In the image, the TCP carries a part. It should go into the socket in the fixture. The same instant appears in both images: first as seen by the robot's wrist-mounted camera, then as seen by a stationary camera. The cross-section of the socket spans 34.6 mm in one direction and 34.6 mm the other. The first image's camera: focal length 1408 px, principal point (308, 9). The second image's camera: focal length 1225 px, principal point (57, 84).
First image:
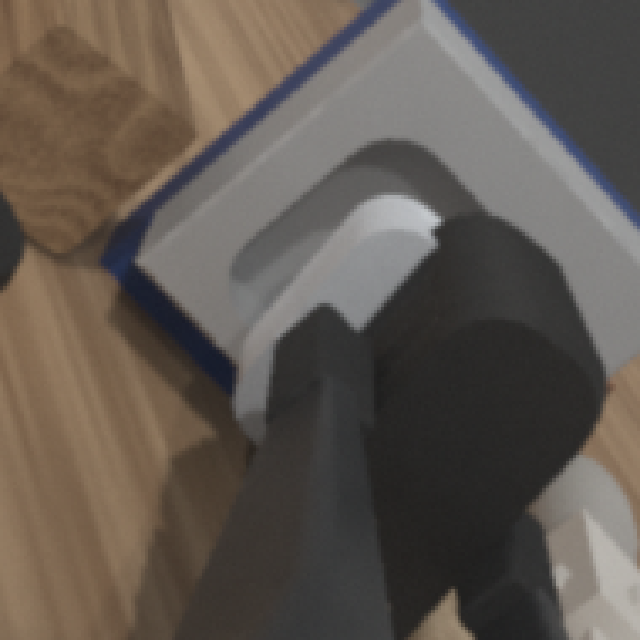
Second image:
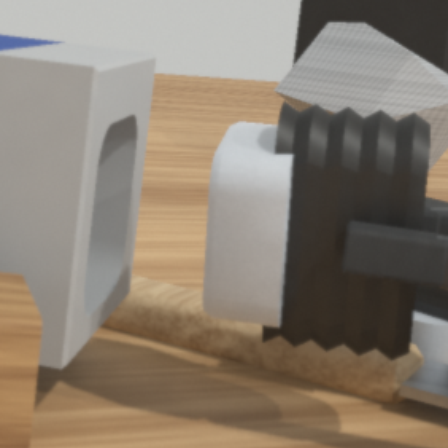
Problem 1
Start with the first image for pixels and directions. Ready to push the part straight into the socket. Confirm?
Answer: Not yet. Roll the part 9° clockwise, as seen from its back end. Shift the part 1.8 mm away from the camera. Then guide it straight in.
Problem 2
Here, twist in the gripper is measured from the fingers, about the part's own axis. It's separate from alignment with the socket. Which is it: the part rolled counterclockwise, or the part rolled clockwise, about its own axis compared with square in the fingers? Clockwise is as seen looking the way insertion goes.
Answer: counterclockwise
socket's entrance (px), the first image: (387, 291)
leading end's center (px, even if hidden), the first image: (400, 344)
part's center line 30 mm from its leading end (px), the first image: (415, 472)
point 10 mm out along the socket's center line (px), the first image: (388, 323)
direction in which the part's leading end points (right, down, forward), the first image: [0.02, -0.18, 0.98]
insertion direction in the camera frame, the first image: [0.04, -0.21, 0.98]
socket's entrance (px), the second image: (112, 211)
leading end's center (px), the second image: (218, 215)
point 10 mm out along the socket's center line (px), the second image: (165, 219)
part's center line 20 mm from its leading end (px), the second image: (331, 229)
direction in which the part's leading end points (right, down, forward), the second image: [-0.96, -0.09, 0.26]
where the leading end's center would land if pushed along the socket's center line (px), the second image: (113, 199)
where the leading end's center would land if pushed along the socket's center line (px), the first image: (397, 278)
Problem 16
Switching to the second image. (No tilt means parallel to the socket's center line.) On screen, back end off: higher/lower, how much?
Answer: Higher, 2°
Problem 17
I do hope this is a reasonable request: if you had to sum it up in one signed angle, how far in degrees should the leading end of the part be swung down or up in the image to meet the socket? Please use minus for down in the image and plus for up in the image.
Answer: +2°
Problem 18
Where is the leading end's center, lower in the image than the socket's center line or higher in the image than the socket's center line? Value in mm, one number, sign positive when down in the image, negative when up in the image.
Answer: -2.1
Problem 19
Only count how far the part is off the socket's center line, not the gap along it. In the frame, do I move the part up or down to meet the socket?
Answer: down
